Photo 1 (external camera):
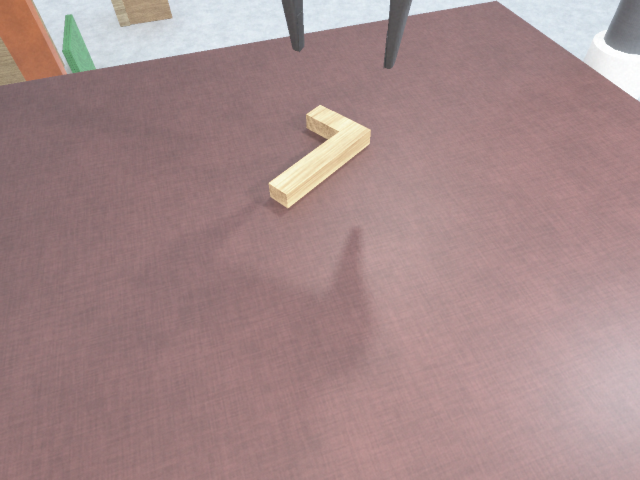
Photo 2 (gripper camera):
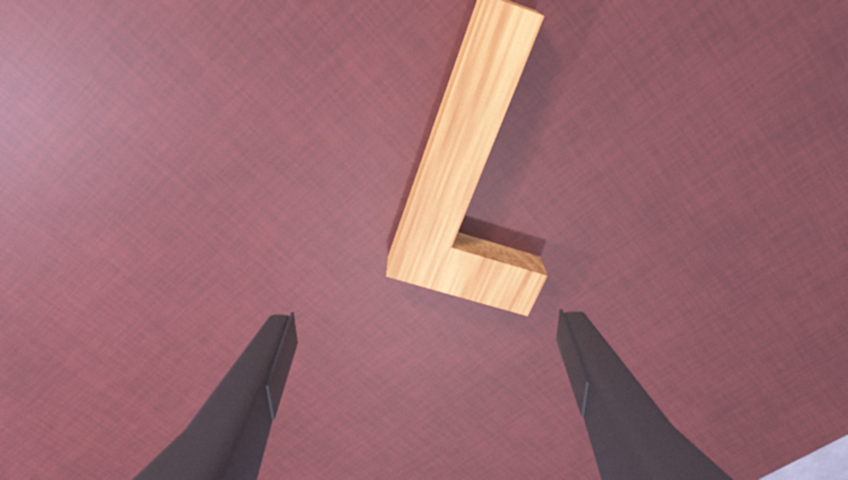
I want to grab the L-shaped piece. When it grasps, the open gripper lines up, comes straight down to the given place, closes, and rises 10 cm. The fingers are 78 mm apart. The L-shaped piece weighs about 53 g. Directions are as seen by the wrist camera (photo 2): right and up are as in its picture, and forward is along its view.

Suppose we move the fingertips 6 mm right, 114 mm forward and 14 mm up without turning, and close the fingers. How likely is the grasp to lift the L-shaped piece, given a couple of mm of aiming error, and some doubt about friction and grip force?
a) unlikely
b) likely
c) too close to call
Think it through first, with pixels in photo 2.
Open fingertips: (359, 264) and (517, 262)
Their height above the table: 14 mm
Way in: a finger hits the L-shaped piece at (518, 276).
Answer: a

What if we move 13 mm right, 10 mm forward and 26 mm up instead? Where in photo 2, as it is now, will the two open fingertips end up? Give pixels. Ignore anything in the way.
(343, 241) and (590, 239)

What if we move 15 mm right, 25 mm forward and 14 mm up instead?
(355, 275) and (584, 273)

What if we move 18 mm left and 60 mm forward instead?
(284, 305) and (478, 302)

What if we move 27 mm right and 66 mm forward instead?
(396, 303) and (586, 301)

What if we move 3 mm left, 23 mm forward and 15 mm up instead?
(302, 273) and (534, 270)

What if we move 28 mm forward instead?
(313, 315) and (539, 312)

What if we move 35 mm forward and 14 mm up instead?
(317, 274) and (535, 271)

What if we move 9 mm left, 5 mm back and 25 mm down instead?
(260, 415) and (528, 412)
